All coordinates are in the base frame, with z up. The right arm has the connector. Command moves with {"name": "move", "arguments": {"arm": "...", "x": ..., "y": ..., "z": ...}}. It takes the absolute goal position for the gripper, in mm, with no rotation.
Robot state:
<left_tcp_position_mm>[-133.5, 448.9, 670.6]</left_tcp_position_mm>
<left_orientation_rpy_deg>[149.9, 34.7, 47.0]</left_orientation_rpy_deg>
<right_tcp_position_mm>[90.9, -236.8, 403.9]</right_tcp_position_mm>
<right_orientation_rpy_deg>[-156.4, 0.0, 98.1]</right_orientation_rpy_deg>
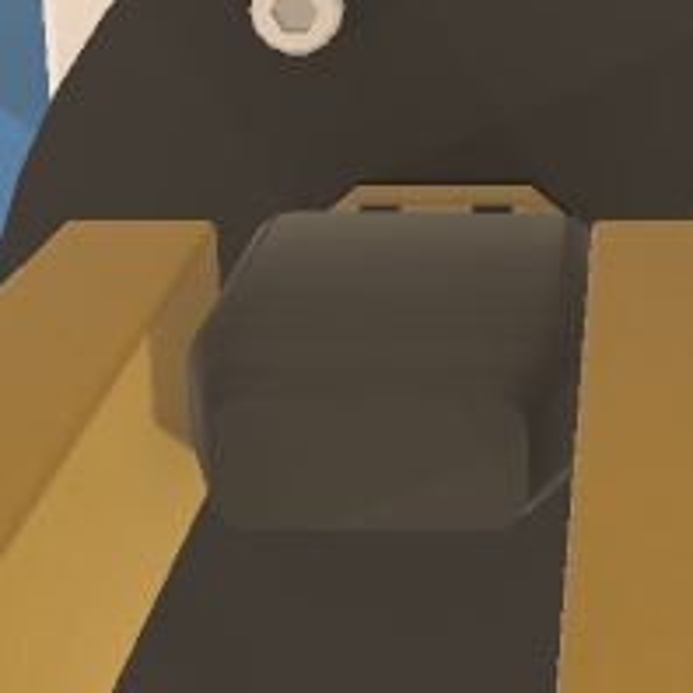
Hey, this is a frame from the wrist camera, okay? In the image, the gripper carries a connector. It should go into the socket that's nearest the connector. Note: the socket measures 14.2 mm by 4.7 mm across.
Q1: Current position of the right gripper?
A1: [90.9, -236.8, 403.9]
